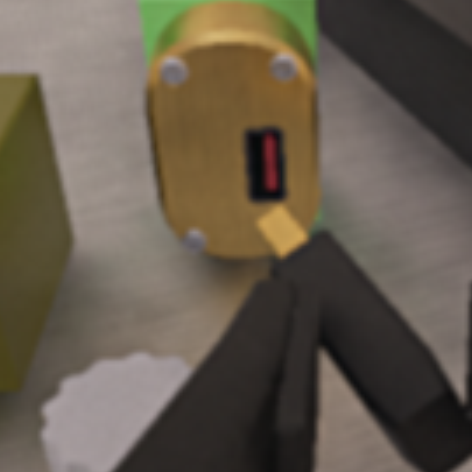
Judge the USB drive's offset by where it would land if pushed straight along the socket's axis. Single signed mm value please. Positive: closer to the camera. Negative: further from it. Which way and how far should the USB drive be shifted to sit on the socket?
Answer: -3.2

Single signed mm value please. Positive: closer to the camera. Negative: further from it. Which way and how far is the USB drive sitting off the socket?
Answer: 3.2

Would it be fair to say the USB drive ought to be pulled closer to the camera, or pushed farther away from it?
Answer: pushed

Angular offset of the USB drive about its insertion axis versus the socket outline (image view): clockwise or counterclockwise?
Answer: counterclockwise

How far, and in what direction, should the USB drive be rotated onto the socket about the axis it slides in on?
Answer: 27 degrees clockwise

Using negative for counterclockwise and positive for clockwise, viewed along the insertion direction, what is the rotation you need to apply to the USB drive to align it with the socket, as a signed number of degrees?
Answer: +27°

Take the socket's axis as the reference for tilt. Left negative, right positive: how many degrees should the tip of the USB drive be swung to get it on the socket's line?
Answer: 20°

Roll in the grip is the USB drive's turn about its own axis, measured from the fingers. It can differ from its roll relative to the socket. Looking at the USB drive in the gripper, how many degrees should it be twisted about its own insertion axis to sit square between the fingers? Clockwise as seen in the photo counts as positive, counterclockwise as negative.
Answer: 27°

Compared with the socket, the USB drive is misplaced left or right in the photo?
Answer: Right

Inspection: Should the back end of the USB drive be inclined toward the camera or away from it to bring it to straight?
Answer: The back end should be inclined 3° away from the camera.

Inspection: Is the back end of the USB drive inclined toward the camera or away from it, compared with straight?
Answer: The back end is inclined 3° toward the camera.
